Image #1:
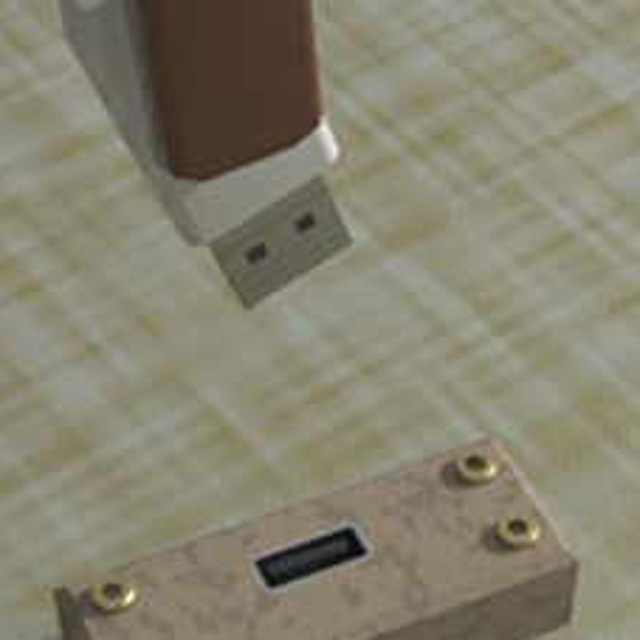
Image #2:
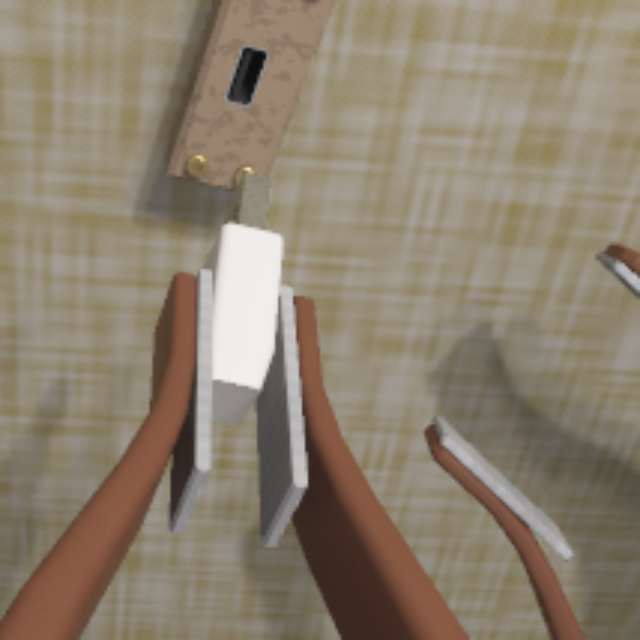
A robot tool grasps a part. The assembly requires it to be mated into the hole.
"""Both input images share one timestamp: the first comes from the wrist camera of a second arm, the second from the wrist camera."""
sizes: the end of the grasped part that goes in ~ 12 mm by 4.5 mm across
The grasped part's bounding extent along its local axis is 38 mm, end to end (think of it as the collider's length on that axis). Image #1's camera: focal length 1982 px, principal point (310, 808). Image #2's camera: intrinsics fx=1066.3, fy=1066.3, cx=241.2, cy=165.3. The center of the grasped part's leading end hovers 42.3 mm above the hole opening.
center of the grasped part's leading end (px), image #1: (291, 264)
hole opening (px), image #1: (310, 557)
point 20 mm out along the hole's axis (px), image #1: (307, 435)
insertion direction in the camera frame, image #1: [0.02, 0.53, 0.85]
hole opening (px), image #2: (246, 76)
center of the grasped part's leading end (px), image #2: (247, 195)
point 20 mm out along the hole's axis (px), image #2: (251, 127)
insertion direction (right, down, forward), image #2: [-0.04, -0.53, 0.84]
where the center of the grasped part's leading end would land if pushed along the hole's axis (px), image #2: (238, 77)
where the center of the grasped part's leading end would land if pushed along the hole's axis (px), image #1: (300, 550)
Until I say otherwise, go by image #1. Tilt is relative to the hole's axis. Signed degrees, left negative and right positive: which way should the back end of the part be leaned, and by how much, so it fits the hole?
+18°
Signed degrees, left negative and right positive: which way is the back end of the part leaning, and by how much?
-18°
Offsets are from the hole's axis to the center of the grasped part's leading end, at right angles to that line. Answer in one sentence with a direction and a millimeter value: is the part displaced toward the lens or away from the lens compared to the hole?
It is displaced 1.1 mm away from the lens.
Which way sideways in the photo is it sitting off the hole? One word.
left
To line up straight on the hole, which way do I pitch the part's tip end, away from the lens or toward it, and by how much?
Toward the lens, 5°
